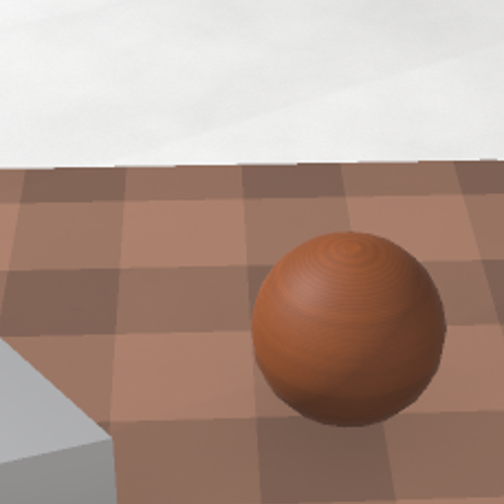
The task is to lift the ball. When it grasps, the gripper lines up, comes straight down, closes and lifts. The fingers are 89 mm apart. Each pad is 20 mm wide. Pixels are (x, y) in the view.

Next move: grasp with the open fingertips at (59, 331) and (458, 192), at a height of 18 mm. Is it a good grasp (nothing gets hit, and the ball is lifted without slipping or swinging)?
No
